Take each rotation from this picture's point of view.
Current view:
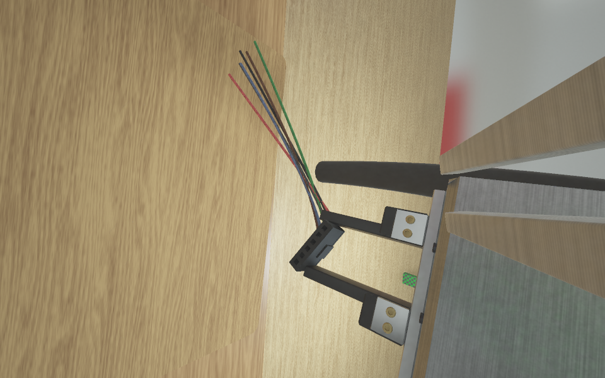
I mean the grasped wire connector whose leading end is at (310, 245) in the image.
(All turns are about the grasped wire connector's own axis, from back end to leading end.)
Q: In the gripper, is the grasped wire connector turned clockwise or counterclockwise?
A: clockwise
